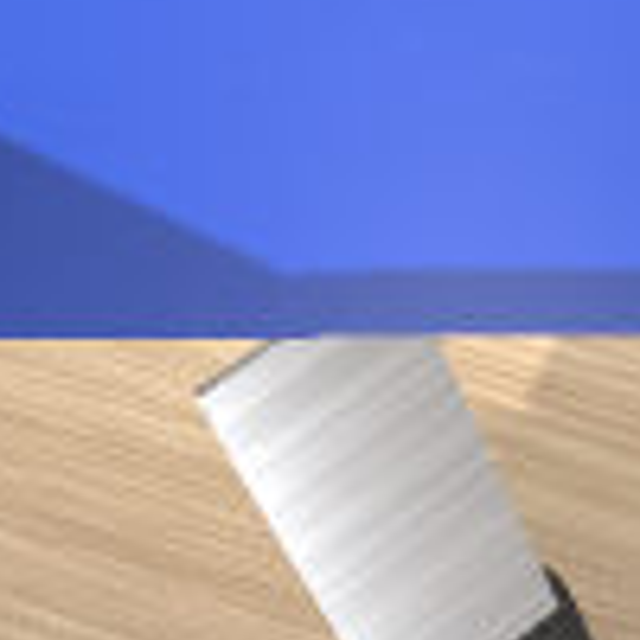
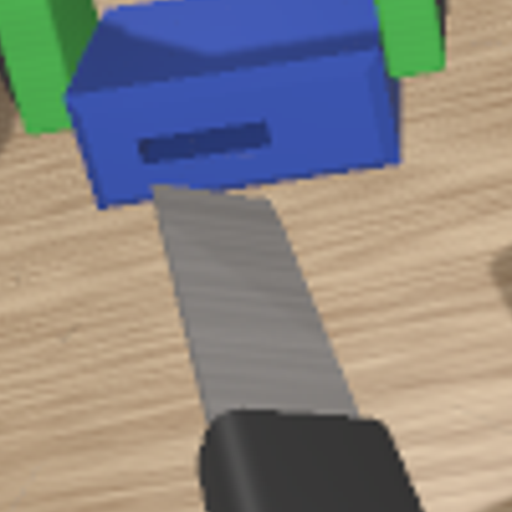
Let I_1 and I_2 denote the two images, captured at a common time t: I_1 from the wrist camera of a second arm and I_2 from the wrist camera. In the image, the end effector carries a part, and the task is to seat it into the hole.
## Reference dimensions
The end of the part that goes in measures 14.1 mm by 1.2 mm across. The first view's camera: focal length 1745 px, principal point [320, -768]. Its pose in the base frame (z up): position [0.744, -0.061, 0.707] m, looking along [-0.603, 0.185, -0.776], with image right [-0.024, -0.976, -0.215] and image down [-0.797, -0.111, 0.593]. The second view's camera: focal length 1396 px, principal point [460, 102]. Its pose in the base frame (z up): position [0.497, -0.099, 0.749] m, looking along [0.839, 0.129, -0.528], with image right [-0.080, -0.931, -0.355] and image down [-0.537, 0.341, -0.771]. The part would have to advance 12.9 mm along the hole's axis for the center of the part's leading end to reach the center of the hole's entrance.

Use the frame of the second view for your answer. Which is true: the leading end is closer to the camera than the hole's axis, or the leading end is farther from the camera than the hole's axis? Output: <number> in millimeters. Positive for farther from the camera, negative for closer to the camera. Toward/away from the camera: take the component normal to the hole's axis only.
-1
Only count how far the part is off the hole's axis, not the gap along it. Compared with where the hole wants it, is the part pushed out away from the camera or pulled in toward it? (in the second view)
Pulled in
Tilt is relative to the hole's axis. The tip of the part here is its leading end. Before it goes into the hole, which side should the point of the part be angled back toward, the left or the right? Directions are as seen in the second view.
It should be angled back toward the right.
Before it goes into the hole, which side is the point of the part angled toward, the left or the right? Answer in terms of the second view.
It's angled toward the left.
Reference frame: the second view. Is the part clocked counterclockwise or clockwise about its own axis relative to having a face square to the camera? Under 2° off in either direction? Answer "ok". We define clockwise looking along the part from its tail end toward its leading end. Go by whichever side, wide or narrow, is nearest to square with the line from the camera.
Clockwise
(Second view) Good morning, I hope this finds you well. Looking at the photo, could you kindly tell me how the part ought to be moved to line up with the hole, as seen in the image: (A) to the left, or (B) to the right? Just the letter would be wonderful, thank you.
A
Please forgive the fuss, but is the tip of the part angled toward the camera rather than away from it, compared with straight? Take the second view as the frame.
No
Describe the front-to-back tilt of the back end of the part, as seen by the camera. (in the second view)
Leaning toward the camera
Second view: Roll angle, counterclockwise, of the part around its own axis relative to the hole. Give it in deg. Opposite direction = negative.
-26
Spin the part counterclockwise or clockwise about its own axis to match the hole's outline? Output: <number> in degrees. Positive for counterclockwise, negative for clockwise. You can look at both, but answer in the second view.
+26
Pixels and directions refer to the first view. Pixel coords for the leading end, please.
[298, 323]
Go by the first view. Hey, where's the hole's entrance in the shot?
[252, 201]
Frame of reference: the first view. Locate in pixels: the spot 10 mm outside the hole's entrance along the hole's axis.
[256, 299]
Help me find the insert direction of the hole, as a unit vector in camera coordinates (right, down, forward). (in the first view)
[0.00, -0.86, -0.51]
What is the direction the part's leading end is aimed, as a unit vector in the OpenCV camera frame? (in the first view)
[-0.27, -0.83, -0.49]
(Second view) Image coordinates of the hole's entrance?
[204, 142]
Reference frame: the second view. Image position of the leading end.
[211, 193]
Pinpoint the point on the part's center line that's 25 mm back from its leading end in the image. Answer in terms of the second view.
[247, 305]
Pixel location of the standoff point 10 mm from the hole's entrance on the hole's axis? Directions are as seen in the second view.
[193, 183]
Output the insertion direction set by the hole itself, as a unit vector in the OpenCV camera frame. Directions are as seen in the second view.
[-0.04, -0.45, 0.89]
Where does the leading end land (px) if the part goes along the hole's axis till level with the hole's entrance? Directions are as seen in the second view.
[224, 140]
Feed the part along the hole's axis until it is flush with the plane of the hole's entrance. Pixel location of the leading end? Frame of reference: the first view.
[297, 198]
